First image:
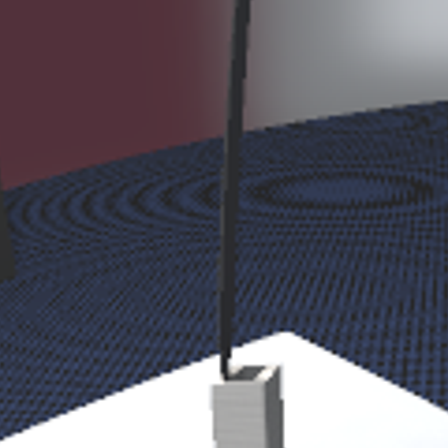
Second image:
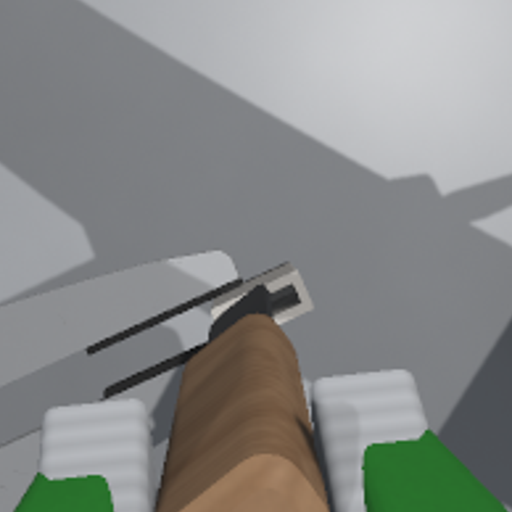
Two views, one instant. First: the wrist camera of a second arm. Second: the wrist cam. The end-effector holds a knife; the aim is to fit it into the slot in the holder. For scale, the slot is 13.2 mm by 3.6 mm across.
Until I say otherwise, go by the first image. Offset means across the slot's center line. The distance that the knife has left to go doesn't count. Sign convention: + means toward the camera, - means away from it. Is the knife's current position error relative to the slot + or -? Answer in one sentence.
The error is +.
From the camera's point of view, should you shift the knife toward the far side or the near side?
The far side
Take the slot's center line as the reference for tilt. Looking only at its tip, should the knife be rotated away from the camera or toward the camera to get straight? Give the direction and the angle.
Toward the camera, 3°
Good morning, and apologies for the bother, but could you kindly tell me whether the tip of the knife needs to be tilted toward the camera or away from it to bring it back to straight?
Toward
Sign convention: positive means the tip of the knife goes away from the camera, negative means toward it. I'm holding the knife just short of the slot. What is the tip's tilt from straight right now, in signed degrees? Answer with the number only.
3
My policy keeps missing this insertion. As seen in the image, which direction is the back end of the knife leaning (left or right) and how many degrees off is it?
Right, 4 degrees
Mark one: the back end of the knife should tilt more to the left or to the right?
left
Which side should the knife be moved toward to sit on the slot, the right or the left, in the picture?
right
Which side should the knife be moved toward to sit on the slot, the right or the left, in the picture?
right
